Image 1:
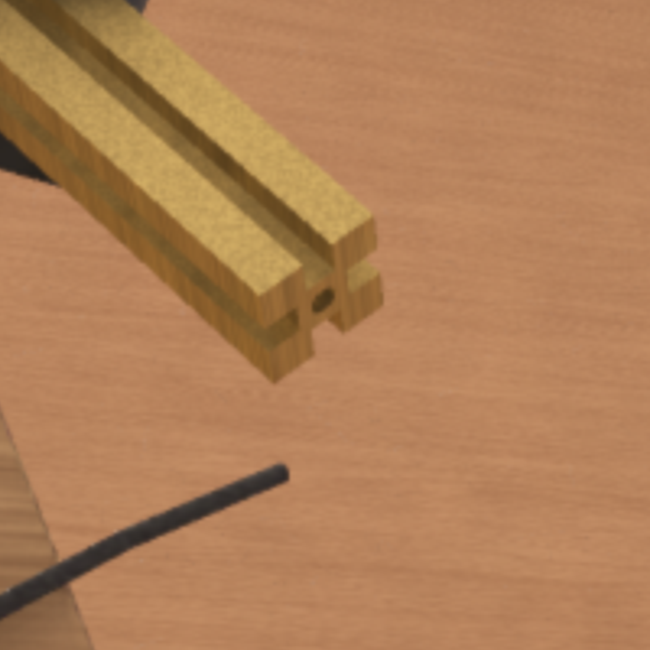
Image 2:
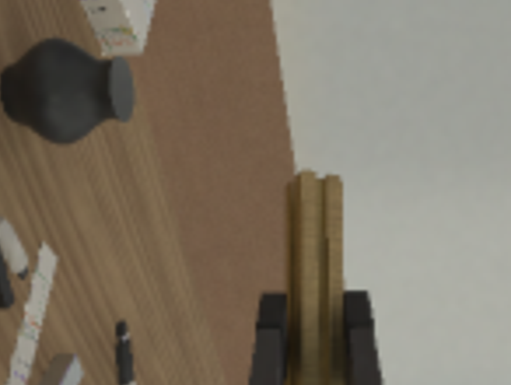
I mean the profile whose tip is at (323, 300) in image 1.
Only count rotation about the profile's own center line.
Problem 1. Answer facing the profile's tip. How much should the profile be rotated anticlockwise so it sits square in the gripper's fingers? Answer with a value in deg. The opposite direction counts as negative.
-24

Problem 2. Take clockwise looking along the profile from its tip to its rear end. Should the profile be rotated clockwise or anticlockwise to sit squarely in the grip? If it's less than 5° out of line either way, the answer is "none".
Clockwise

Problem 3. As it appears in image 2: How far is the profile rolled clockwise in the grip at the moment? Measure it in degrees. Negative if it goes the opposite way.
+24

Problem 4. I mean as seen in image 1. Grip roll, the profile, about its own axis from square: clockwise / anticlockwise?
Anticlockwise
